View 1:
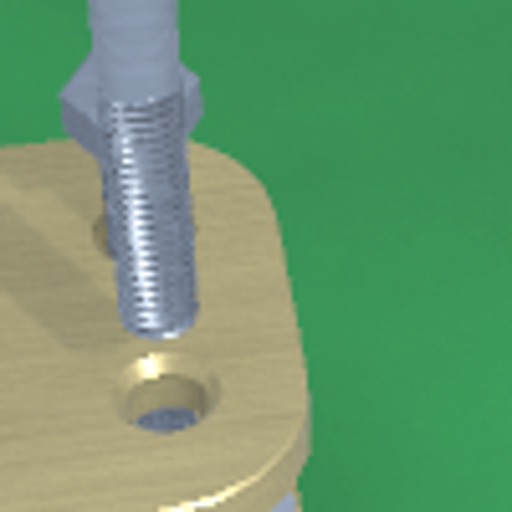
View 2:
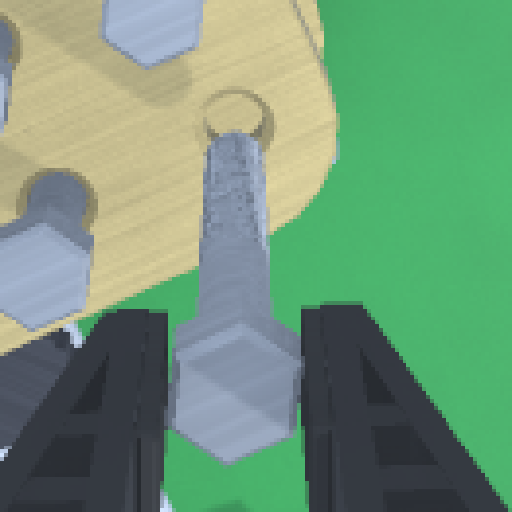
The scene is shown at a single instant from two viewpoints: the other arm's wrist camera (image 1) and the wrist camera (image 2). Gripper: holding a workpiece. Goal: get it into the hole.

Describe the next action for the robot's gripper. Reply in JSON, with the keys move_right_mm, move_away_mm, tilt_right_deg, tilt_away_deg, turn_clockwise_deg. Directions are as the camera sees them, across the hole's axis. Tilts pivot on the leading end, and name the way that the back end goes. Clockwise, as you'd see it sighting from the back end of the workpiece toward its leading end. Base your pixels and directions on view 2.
{"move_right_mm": 0.0, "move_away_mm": 0.1, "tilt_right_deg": 0, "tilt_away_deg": 0, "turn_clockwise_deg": 0}
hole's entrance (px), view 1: (165, 392)
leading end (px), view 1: (159, 314)
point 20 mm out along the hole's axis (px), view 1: (151, 242)
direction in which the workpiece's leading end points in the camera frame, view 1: [0.05, 0.76, 0.65]
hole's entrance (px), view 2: (234, 127)
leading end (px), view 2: (234, 158)
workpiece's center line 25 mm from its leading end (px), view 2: (234, 249)
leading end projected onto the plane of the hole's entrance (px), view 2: (234, 126)
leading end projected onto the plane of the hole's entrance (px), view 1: (166, 392)
